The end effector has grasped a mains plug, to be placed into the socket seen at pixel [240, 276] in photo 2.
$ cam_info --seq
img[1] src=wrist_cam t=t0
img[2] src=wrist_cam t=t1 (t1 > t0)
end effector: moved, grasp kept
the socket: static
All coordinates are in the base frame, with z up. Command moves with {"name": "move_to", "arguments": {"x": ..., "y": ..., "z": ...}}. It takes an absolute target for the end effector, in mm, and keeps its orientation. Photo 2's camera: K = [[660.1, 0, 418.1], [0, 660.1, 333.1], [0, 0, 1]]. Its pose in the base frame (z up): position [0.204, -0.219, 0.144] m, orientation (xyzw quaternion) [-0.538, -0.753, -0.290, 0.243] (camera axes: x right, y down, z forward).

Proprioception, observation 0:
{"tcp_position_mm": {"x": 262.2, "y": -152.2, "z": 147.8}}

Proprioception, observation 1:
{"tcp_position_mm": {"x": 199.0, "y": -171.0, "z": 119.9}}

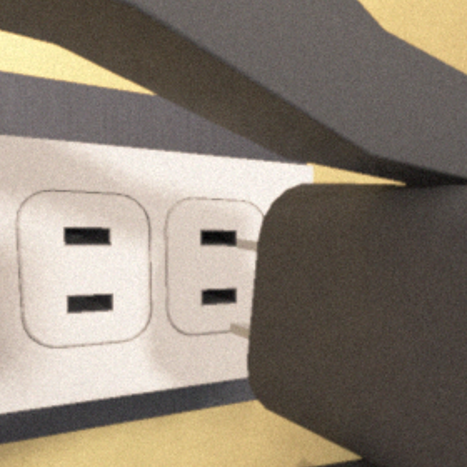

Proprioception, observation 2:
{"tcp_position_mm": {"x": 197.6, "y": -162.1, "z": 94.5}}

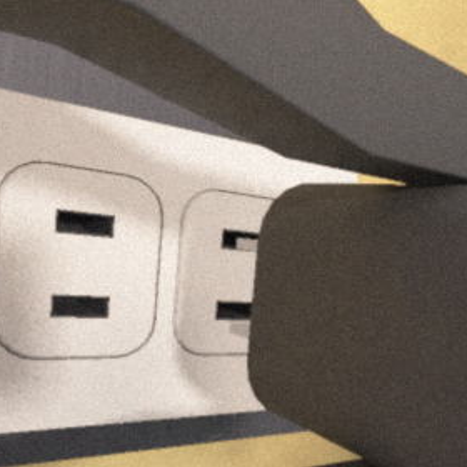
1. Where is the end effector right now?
{"x": 197.6, "y": -162.1, "z": 94.5}

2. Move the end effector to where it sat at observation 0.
{"name": "move_to", "arguments": {"x": 262.2, "y": -152.2, "z": 147.8}}
